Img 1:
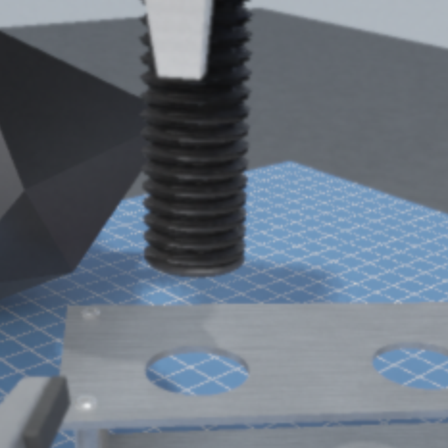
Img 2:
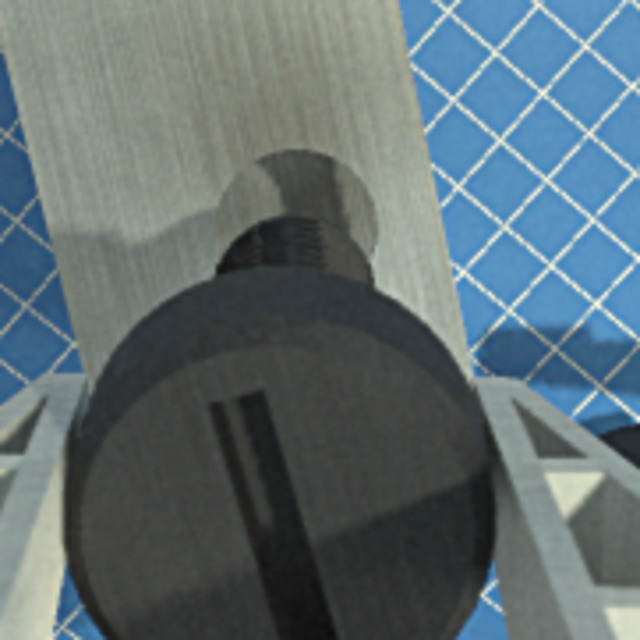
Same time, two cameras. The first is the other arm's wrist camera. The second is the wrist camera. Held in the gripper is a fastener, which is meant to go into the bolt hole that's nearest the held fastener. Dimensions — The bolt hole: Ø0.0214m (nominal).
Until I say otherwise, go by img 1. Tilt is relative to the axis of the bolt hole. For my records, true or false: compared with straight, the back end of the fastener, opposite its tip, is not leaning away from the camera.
False
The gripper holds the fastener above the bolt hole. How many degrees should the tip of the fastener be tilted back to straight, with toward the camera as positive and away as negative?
-2°
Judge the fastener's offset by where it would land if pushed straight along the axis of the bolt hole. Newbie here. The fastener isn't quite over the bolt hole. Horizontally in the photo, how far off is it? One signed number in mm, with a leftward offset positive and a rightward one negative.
+1 mm
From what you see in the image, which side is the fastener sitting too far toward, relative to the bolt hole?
The left
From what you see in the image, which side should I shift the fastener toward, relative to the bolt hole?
The right
